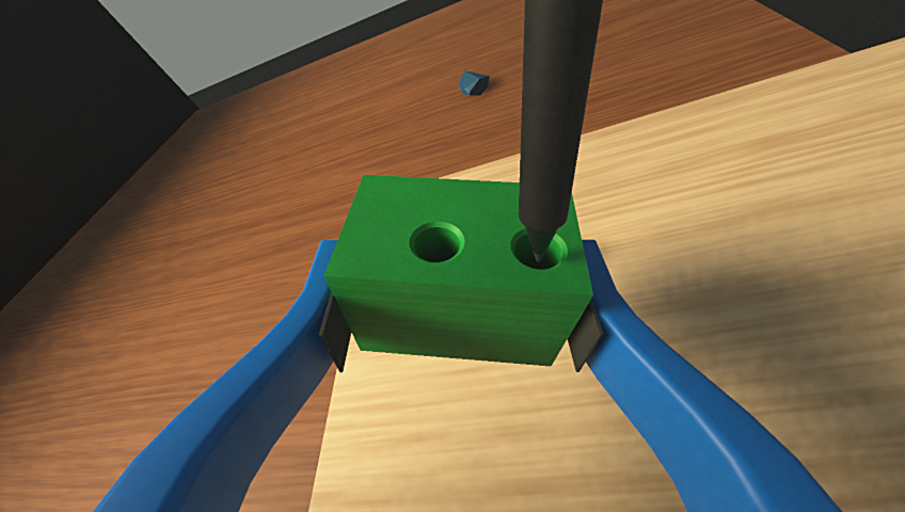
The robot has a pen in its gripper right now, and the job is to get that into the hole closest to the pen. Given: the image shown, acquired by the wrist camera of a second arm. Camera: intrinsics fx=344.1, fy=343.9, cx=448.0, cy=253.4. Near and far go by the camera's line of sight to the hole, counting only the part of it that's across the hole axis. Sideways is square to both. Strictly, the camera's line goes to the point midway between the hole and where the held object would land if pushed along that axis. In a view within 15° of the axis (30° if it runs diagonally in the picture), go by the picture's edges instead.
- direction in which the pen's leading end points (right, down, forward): [0.12, 0.69, 0.71]
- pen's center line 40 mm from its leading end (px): (558,48)
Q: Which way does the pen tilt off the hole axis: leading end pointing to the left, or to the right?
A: right
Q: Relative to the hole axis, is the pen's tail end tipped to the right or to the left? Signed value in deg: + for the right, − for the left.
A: -8
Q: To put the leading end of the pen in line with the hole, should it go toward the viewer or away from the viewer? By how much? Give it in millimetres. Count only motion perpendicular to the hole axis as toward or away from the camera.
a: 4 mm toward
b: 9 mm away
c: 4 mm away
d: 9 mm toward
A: c
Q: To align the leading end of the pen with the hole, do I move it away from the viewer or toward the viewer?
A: away
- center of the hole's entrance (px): (538,247)
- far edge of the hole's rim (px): (543,231)
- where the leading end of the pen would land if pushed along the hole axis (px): (538,260)
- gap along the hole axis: 0 mm
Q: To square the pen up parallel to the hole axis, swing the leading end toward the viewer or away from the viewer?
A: away
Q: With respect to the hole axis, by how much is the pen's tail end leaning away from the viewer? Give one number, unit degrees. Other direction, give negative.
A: 2
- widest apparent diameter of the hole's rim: 49 px
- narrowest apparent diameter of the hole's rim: 35 px
